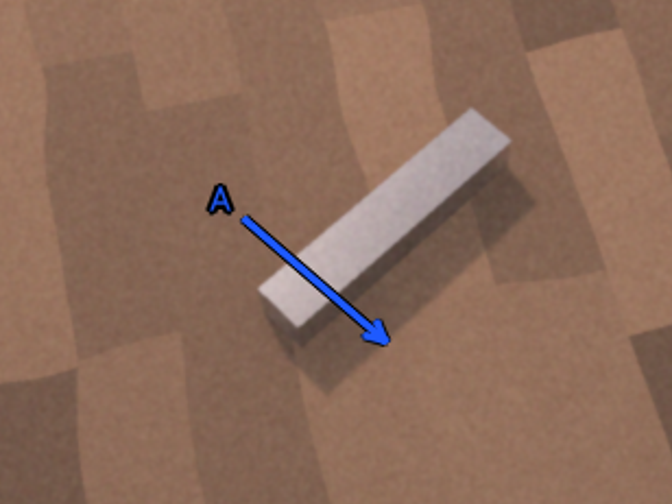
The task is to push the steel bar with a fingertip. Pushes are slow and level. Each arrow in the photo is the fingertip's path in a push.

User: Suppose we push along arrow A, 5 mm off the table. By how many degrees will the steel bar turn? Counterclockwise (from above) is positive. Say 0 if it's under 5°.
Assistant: 40
